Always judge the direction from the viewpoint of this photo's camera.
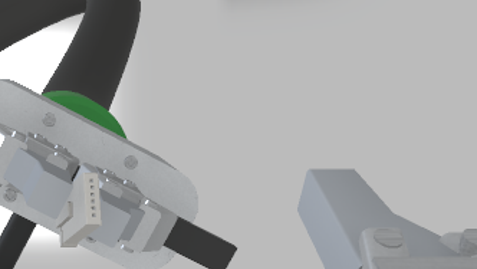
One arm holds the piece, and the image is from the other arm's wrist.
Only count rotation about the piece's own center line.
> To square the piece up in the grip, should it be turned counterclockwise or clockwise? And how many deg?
clockwise, 25°
